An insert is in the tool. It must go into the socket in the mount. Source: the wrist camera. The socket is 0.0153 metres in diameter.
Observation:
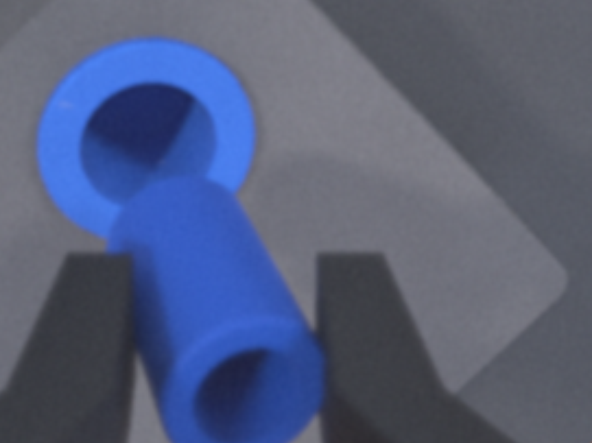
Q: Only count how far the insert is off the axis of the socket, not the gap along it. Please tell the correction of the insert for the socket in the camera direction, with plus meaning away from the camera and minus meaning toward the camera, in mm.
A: -3 mm

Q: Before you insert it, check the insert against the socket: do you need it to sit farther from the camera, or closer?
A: Closer

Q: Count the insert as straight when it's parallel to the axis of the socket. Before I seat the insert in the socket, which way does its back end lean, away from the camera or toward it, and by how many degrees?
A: Away from the camera, by 4.6 degrees.

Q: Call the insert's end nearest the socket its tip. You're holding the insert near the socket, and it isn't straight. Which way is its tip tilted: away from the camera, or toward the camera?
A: toward

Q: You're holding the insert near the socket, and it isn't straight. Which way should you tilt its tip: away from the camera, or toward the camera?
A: away

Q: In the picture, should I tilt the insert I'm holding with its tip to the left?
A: No

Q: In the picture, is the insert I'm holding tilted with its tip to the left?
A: Yes
